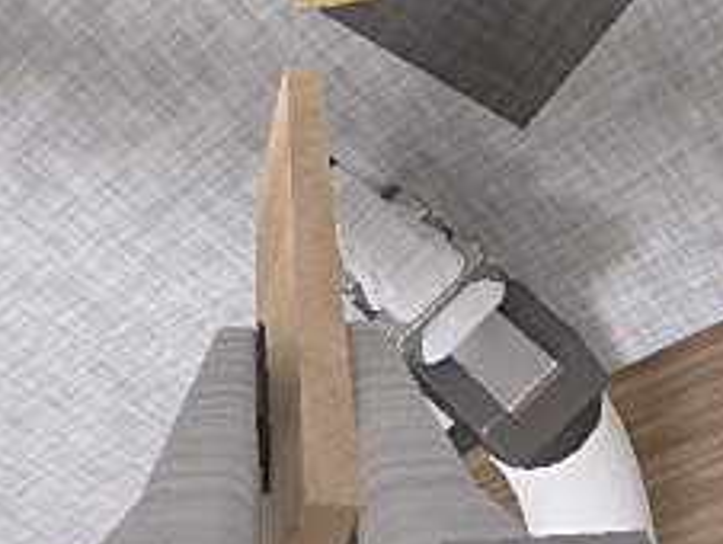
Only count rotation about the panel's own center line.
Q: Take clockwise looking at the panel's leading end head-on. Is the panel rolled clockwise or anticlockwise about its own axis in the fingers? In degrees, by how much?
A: 15 deg anticlockwise
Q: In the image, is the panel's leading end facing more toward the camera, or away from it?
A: Away
